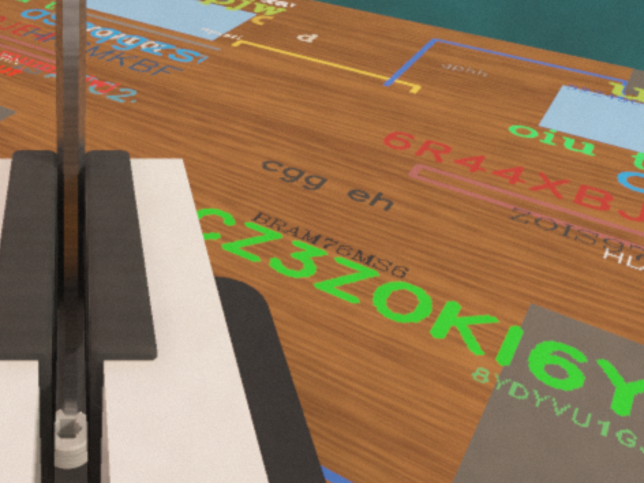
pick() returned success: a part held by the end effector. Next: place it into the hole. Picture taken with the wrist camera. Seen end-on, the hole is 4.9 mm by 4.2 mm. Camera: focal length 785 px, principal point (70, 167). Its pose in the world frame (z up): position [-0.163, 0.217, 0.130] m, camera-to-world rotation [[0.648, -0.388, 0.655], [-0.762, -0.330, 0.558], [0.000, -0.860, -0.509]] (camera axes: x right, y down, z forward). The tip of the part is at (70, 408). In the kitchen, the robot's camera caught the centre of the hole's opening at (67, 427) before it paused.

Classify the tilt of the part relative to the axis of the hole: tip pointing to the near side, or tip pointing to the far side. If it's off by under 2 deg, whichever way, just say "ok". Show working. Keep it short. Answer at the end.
Tip at (70, 408)
50 mm back along its center line: (70, 152)
If it were straight, that would be at (70, 152)
The difference has a component of 0.0 px to the near side
At about 3.58 px/mm, that's 0.0 / 3.58 = 0.0 mm
Its rear end leans asin(0.0 / 50) = 0° that way
Answer: ok
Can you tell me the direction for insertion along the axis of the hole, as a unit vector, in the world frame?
[0.00, 0.00, -1.00]
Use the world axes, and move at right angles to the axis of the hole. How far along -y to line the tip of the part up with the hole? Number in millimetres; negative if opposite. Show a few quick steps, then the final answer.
Move right ≈ -0.6 mm, along [0.65, -0.76, 0.00]
Move to the far side ≈ -2.2 mm, along [0.76, 0.65, 0.00]
y: -0.6 × -0.76 + -2.2 × 0.65 = -1.0 mm
Answer: 1.0
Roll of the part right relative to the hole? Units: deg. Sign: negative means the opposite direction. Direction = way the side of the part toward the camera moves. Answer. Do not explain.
0
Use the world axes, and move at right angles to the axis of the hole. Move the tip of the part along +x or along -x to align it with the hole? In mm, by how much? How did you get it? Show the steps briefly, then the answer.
Move right ≈ -0.6 mm, along [0.65, -0.76, 0.00]
Move to the far side ≈ -2.2 mm, along [0.76, 0.65, 0.00]
x: -0.6 × 0.65 + -2.2 × 0.76 = -2.1 mm
Answer: -x, 2.1 mm
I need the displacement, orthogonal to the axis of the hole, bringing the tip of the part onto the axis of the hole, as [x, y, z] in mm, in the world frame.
[-2.1, -1.0, 0.0]
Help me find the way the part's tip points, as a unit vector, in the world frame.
[0.00, 0.00, -1.00]
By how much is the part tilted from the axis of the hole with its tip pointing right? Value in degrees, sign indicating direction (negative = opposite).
0
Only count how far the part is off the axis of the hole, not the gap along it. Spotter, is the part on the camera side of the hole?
No
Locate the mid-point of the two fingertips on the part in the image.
(70, 224)
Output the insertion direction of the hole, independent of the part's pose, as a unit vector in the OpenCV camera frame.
[0.00, 0.86, 0.51]
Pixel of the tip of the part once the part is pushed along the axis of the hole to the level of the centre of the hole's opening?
(70, 417)
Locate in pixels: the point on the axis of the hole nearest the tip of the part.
(67, 418)
